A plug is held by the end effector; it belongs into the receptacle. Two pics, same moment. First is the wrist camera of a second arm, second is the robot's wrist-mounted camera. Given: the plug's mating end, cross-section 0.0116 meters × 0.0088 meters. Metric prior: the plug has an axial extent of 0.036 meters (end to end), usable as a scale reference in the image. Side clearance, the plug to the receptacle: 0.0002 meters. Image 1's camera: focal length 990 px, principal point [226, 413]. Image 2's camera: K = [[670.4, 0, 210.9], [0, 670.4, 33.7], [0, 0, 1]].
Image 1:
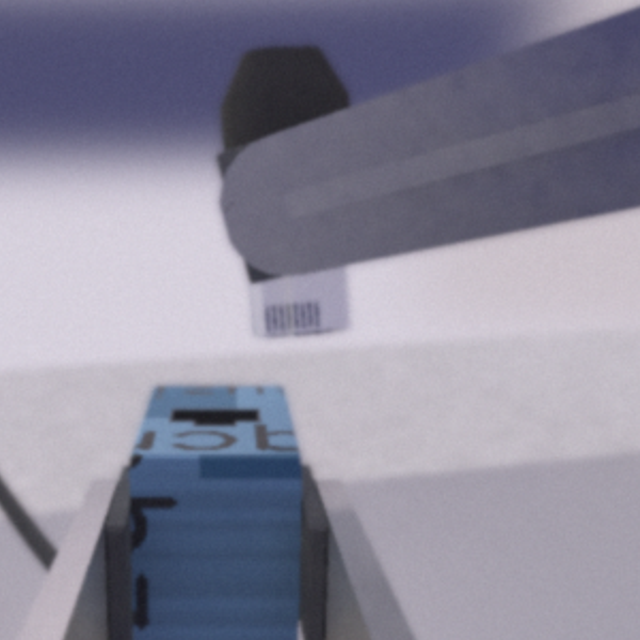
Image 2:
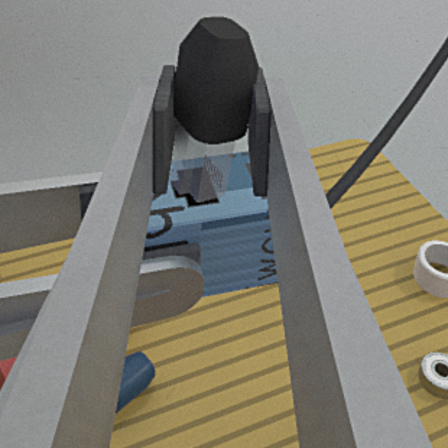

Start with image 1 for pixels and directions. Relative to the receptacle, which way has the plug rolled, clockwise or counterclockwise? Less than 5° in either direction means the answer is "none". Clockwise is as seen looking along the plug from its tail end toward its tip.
Counterclockwise
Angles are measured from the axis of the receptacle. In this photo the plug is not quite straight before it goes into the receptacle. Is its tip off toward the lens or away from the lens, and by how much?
Toward the lens, 6°
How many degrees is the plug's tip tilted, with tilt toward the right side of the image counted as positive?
5°
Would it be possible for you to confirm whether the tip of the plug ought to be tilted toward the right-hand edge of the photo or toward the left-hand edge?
It ought to be tilted toward the left-hand edge.
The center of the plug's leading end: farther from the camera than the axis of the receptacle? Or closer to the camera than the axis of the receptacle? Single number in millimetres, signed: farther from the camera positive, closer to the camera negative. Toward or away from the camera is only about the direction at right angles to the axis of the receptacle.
-3.1
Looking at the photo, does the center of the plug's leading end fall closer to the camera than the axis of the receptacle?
Yes
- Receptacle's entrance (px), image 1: [215, 415]
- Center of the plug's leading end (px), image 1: [301, 333]
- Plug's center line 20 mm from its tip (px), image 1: [289, 180]
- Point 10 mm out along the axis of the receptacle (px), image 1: [215, 344]
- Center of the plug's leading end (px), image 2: [197, 183]
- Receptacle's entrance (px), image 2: [197, 186]
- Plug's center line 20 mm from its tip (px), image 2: [211, 100]
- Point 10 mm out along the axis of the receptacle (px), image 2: [199, 153]
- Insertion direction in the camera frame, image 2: [-0.06, 0.86, 0.51]
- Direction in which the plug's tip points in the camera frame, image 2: [-0.14, 0.90, 0.40]
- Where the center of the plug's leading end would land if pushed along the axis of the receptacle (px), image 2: [195, 224]
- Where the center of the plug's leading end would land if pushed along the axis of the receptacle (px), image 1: [299, 421]
